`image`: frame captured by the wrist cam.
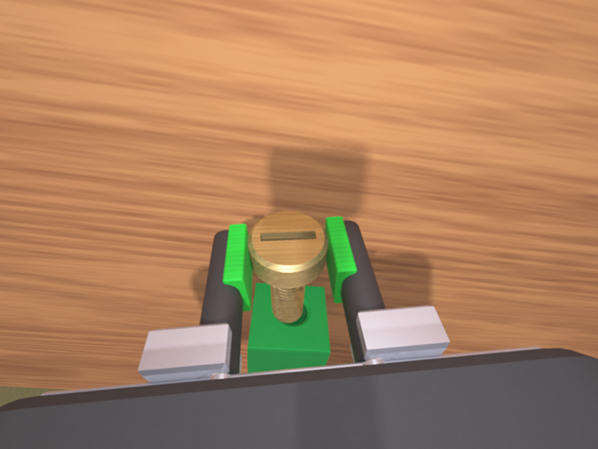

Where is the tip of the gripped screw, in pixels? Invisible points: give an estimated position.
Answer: (287, 308)

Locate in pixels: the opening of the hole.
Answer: (292, 309)

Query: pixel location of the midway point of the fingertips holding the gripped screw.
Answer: (287, 237)

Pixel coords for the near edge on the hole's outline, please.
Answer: (290, 323)

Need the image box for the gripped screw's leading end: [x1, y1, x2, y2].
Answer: [273, 296, 301, 322]

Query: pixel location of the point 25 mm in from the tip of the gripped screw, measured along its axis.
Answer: (287, 282)

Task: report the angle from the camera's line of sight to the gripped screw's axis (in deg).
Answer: 27.6

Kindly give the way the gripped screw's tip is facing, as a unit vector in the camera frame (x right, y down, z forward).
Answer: [-0.03, 0.68, 0.73]

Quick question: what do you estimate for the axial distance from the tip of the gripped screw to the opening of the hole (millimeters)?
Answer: 13.7

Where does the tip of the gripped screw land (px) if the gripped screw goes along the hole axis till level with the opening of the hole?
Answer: (285, 323)

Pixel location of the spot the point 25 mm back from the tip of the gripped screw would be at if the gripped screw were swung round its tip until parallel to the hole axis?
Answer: (292, 277)

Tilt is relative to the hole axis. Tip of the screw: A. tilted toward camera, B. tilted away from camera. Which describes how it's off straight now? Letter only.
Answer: B

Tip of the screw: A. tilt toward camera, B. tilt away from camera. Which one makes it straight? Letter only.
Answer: A

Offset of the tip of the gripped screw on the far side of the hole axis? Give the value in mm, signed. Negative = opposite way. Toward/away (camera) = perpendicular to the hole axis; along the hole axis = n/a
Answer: -9.4

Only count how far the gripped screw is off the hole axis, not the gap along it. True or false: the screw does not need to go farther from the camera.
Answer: False

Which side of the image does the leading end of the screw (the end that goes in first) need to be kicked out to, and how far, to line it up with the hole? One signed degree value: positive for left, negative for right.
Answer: 3.6°

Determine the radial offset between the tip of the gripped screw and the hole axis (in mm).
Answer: 9.9
